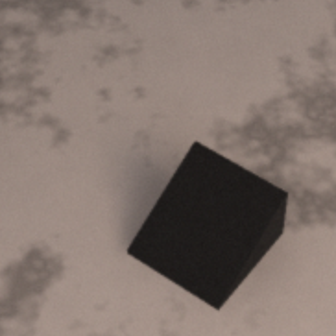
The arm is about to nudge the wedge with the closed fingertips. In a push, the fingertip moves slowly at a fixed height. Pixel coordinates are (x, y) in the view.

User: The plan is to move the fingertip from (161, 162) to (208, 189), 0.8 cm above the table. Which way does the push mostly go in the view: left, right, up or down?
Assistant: right

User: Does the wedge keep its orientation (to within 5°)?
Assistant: No.
